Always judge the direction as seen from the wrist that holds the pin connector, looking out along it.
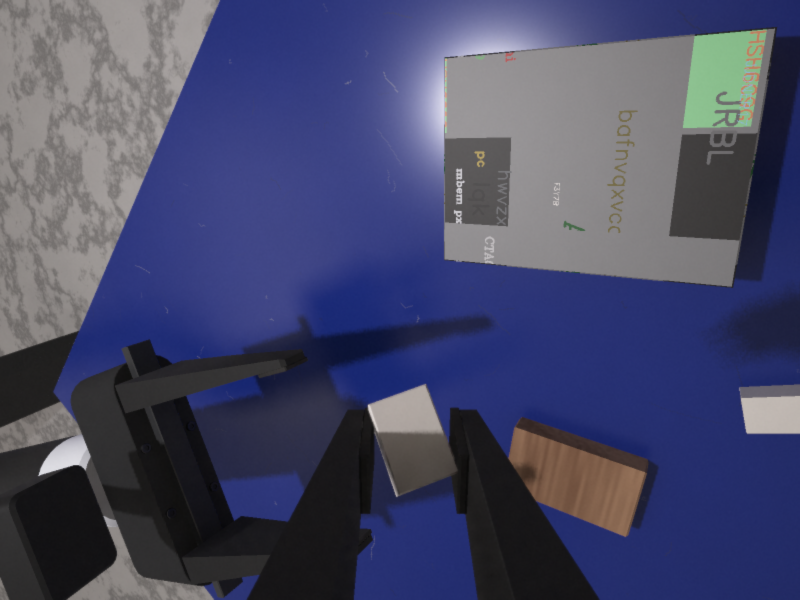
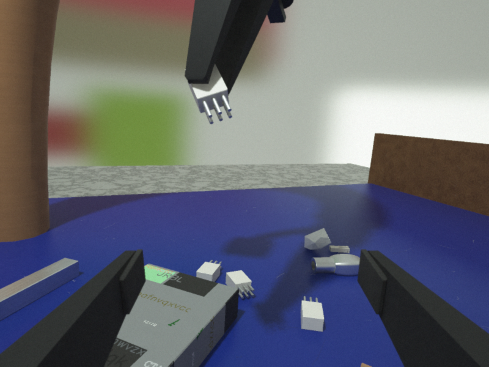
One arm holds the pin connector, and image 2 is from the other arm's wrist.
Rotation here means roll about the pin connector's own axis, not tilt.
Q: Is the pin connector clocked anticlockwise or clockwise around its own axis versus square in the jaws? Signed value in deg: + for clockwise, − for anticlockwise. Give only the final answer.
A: -20
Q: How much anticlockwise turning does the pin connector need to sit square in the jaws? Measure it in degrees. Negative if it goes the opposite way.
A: -20
